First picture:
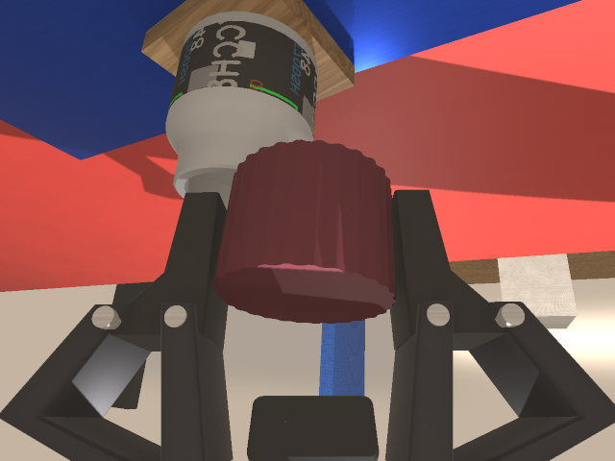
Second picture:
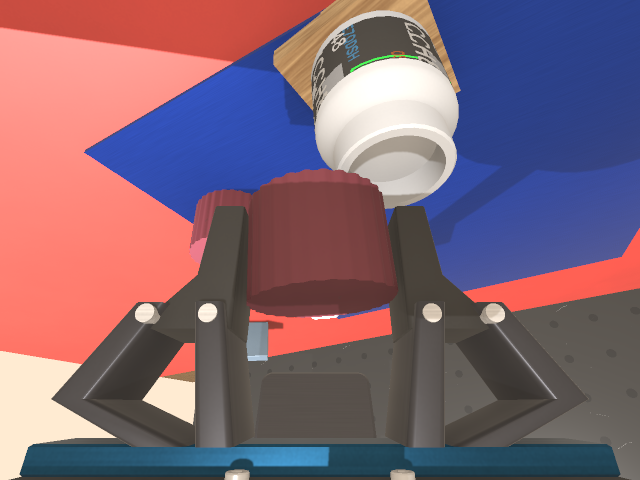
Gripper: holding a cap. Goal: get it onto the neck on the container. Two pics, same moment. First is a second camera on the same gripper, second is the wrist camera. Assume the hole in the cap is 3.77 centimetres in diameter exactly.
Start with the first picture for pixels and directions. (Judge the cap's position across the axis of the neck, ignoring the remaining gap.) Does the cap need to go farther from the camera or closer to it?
Farther from the camera, by 15.0 mm.
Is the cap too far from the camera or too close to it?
Too close to the camera, by 15.0 mm.
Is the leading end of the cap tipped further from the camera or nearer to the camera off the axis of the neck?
Further
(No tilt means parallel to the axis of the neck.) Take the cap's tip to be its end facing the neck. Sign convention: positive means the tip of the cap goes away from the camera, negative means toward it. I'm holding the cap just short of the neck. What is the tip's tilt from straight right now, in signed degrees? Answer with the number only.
8
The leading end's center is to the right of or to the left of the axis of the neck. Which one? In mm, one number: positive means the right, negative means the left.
22.7
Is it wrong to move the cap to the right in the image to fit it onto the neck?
Yes
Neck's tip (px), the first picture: [233, 195]
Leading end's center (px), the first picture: [311, 192]
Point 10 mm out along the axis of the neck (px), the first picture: [229, 225]
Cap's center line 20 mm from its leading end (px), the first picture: [306, 257]
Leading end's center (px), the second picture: [316, 208]
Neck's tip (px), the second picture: [395, 174]
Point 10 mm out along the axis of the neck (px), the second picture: [401, 199]
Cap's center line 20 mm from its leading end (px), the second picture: [320, 265]
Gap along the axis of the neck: 3.2 mm
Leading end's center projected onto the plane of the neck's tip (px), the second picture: [315, 201]
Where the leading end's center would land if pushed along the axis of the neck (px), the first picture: [312, 182]
